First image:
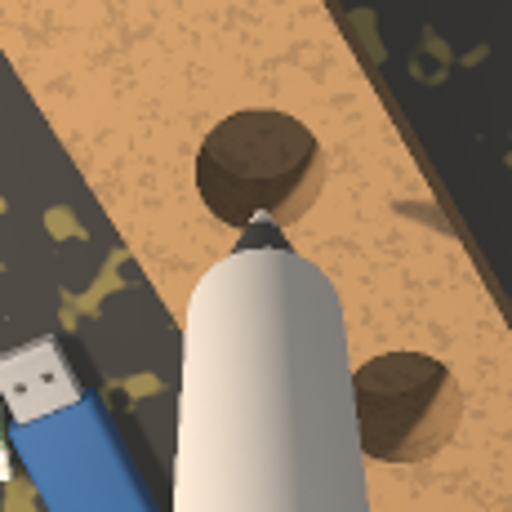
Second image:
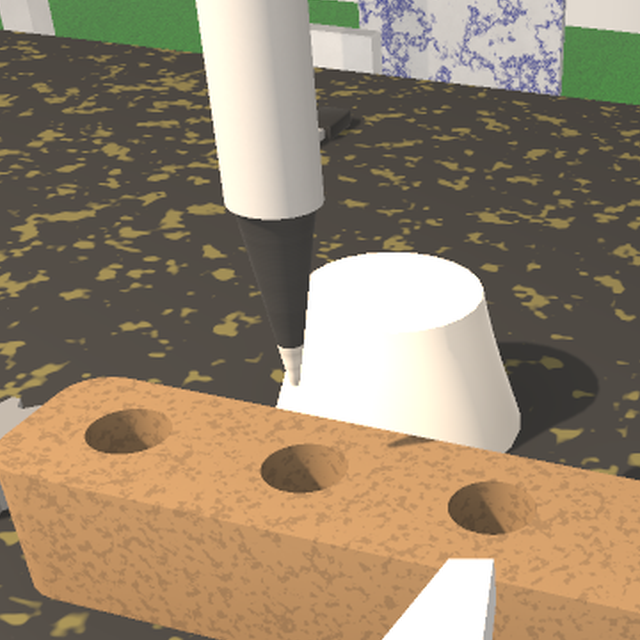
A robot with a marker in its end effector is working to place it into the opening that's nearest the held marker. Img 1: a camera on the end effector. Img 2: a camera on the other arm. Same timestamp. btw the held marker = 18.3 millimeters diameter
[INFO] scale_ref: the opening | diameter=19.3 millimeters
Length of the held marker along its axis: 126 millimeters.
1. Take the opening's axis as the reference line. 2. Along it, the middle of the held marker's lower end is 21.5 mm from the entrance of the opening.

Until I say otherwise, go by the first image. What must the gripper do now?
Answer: It's lined up and straight, so push it straight in.
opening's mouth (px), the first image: (260, 171)
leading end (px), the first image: (261, 216)
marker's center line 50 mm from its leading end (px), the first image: (266, 354)
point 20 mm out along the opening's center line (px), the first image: (261, 212)
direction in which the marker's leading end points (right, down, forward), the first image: [0.00, -0.43, 0.90]
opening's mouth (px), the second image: (304, 467)
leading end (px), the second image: (295, 384)
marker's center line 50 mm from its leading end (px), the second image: (268, 147)
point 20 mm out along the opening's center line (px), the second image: (296, 390)
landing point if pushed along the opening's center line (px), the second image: (304, 467)
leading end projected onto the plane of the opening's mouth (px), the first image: (260, 171)
